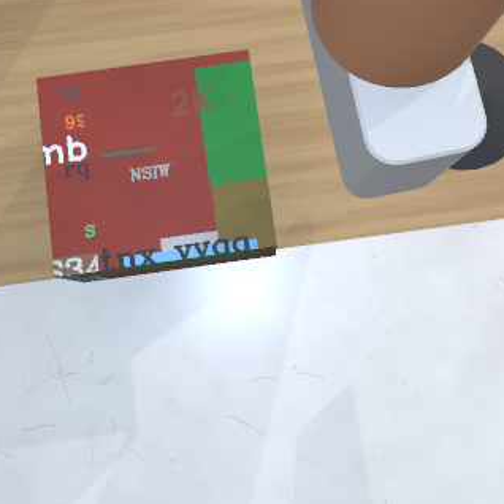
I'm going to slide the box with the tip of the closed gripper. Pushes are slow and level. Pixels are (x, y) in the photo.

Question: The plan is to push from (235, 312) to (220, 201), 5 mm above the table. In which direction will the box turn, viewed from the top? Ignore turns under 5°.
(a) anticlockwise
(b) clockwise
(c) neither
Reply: a
